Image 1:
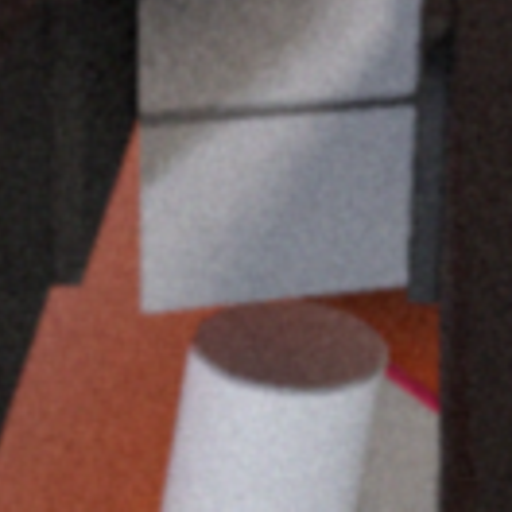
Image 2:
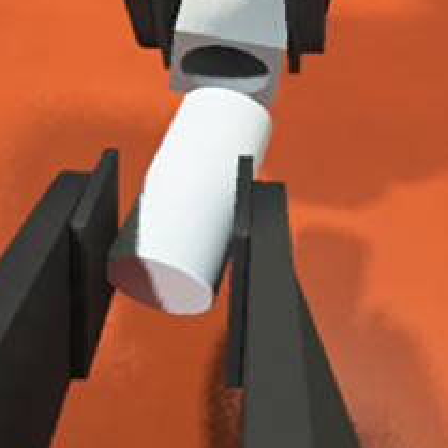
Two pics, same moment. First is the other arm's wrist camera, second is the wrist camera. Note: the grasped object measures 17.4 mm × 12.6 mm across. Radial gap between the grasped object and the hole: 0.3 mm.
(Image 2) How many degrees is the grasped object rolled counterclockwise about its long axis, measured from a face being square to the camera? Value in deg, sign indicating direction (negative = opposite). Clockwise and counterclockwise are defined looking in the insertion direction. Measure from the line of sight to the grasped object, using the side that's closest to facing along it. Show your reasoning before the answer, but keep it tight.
Across its leading end, its midline runs from (184, 101) to (272, 127)
Square to the camera, that would run from (185, 96) to (270, 132)
So it's rolled about 9° counterclockwise
Answer: +9
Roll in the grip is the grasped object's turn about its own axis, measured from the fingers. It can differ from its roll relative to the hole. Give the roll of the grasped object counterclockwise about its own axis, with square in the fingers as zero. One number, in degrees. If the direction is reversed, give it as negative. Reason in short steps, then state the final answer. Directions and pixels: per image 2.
Across its leading end, its midline runs from (184, 101) to (272, 127)
Square in the fingers, that would run from (184, 105) to (272, 123)
So it's rolled about 6° clockwise
Answer: -6
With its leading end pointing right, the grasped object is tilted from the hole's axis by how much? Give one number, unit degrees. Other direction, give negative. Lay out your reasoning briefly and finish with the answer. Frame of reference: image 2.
Leading end at (228, 114)
30 mm back along its center line: (175, 243)
If it were straight, that would be at (203, 256)
The difference has a component of 29.9 px left
At about 6.45 px/mm, that's 29.9 / 6.45 = 4.6 mm
Its back end leans asin(4.6 / 30) = 9° that way, so its leading end points right
Answer: +9
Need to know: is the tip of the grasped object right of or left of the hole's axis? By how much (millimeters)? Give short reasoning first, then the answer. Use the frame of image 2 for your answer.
Leading end at (228, 114), hole at (225, 70)
Gap along the axis ≈ 11.2 mm
Pushed straight in, it lands at (235, 72)
Its miss has a component of 10.6 px right
Scale that way ≈ 5.05 px/mm
Offset = 10.6 / 5.05 = 2.1 mm
Answer: right, 2.1 mm
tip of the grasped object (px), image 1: (290, 342)
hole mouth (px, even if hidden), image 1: (268, 231)
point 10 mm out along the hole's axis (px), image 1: (267, 334)
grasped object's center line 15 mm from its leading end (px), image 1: (262, 498)
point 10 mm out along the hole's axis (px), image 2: (217, 107)
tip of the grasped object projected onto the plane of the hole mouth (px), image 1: (293, 228)
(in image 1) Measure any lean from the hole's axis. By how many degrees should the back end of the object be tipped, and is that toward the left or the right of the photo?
8°, toward the right.
